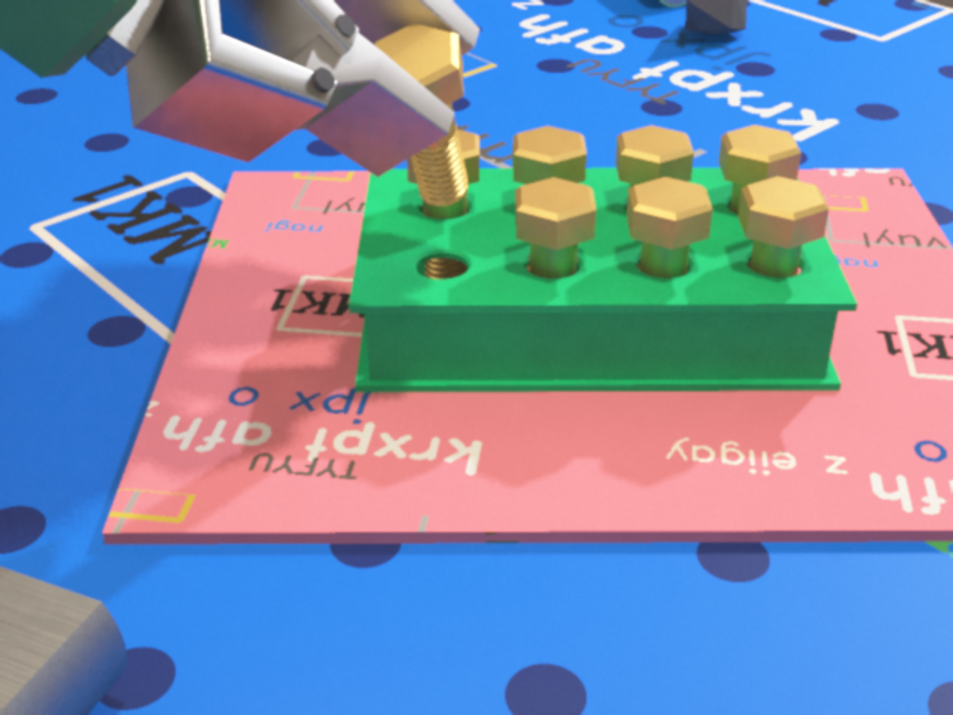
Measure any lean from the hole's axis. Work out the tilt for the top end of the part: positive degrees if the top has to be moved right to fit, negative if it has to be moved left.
+8°
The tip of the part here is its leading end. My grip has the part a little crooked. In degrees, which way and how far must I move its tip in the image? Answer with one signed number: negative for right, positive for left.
8°
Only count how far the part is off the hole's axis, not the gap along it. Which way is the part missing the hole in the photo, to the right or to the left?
It's missing it to the right.
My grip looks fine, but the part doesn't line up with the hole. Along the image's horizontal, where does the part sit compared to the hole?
To the right of it.
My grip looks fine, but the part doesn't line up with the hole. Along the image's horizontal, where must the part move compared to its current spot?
To the left of it.
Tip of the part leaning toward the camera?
No
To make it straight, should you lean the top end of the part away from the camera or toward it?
away
